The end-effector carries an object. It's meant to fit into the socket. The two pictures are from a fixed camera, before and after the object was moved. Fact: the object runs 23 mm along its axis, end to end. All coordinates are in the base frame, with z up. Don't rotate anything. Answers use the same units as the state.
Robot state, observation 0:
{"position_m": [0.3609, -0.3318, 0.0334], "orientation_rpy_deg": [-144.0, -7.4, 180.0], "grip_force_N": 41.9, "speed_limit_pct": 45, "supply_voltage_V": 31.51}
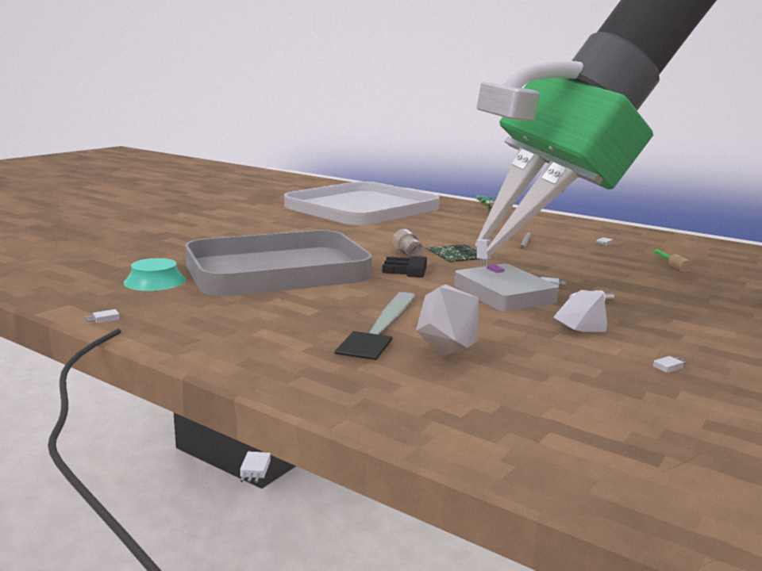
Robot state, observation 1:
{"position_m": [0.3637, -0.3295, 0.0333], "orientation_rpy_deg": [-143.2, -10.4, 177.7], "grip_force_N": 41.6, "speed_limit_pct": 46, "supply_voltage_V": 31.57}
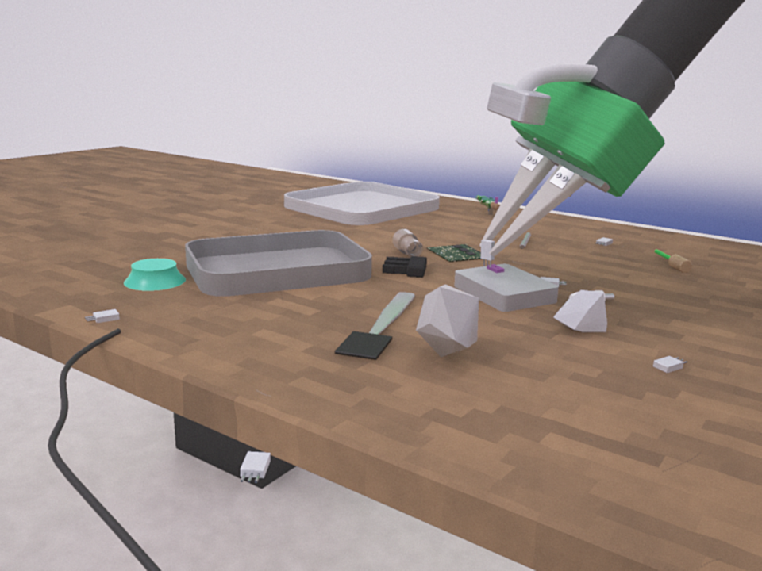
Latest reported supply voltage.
31.57 V
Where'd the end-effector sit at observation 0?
[0.3609, -0.3318, 0.0334]
